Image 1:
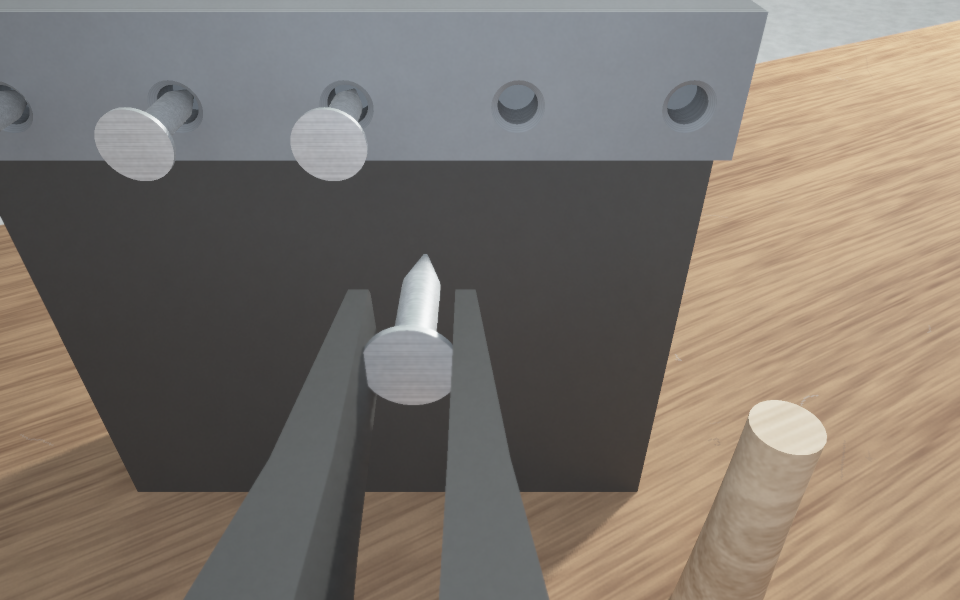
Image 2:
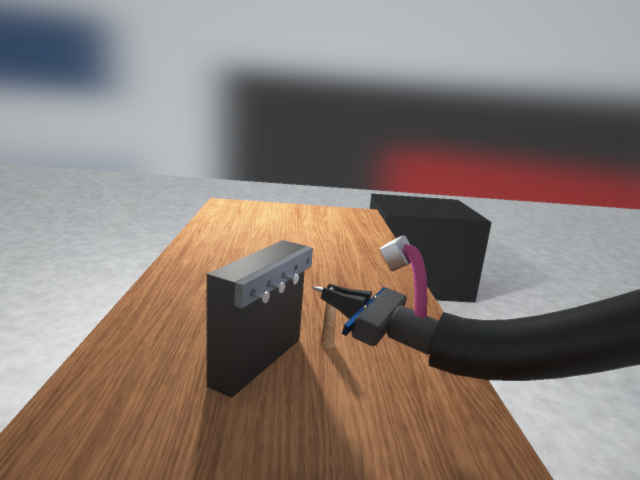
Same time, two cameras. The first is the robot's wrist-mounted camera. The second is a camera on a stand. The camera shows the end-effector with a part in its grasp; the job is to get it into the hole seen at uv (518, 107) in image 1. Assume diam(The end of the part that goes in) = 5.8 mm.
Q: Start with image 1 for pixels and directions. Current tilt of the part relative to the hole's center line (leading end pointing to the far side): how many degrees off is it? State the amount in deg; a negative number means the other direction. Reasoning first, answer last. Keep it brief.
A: If it were straight, the part would be seen about 33° from end-on
It's seen about 32° from end-on
Its tail end leans 33 - 32 = 1° to the near side, so its leading end points to the far side
Final answer: +1

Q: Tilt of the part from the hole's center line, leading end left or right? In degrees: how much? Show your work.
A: Leading end at x=425, y=256
20 mm back along its center line: x=415, y=332
If it were straight, that would be at x=415, y=335
The difference has a component of 0.5 px left
At about 7.29 px/mm, that's 0.5 / 7.29 = 0.1 mm
Its tail end leans asin(0.1 / 20) = 0° that way
Final answer: 0°

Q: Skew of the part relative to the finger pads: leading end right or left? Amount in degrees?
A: 0°

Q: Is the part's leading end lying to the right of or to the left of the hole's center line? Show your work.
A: Leading end at x=425, y=256, hole at x=518, y=107
Gap along the axis ≈ 32.1 mm
Pushed straight in, it lands at x=436, y=169
Its miss has a component of 81.1 px left
Scale that way ≈ 5.12 px/mm
Offset = 81.1 / 5.12 = 15.8 mm
Final answer: Left

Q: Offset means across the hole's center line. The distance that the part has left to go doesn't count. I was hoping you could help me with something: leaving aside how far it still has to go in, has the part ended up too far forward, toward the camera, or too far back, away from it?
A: back

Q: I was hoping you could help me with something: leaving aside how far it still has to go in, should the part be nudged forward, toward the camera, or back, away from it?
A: forward
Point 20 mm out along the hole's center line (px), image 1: x=523, y=150
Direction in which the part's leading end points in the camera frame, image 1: [0.00, -0.58, 0.81]
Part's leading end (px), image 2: x=311, y=287
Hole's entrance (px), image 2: x=296, y=268
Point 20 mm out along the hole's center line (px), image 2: x=310, y=271
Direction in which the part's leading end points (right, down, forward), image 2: [-0.89, -0.19, 0.42]
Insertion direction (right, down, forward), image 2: [-0.89, -0.21, 0.41]
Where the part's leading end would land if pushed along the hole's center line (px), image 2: x=289, y=281
